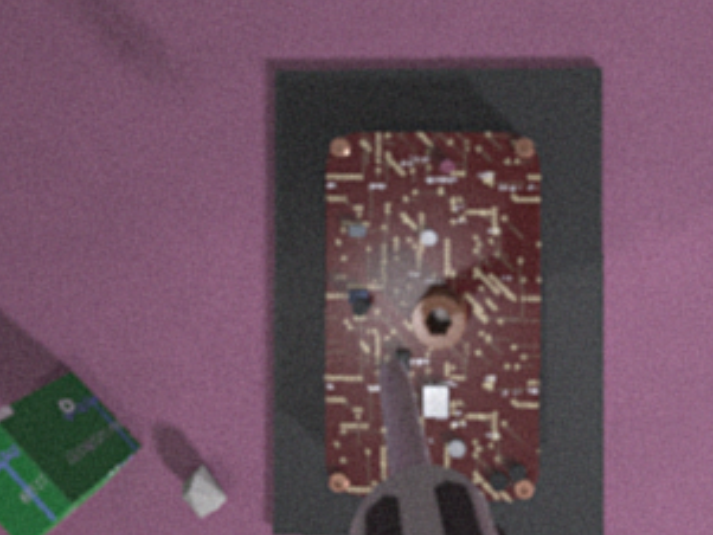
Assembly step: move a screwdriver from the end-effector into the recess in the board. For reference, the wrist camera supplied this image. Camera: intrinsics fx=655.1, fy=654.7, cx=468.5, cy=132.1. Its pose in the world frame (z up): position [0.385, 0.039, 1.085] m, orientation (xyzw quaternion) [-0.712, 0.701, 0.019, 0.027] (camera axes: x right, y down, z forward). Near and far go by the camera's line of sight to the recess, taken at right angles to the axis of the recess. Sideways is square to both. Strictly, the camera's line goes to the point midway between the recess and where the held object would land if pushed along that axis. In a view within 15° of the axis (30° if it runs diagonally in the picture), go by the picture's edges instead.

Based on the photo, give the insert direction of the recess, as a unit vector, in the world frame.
[0.00, 0.00, -1.00]
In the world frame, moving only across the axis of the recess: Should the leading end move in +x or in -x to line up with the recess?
+x
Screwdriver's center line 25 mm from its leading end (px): (400, 412)
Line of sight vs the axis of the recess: 17 degrees
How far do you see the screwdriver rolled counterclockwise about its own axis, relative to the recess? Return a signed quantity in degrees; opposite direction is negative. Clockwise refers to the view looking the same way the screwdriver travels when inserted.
1
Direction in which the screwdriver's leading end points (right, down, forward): [-0.18, -0.04, 0.98]
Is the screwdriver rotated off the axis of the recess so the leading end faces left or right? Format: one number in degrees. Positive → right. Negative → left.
-14
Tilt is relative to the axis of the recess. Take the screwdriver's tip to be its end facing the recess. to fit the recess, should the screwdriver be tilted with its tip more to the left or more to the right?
right
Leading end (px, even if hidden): (393, 372)
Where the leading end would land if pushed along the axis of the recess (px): (412, 335)
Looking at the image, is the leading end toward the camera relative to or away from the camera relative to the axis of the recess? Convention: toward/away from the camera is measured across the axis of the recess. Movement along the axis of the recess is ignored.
Away
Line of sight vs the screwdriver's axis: 22 degrees
